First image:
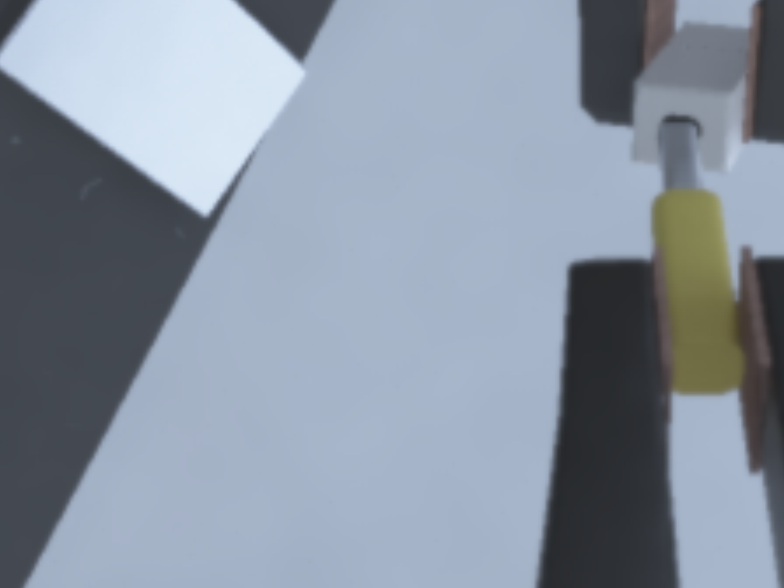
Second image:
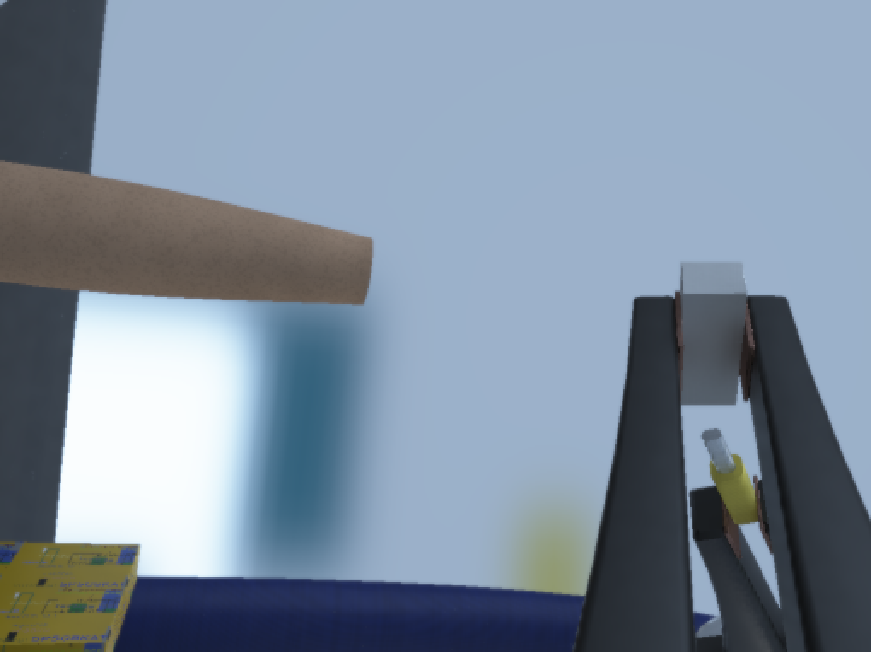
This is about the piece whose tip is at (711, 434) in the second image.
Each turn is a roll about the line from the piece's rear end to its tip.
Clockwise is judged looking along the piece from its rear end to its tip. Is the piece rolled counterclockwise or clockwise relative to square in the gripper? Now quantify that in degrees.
0°
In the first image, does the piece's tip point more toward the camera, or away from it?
Away
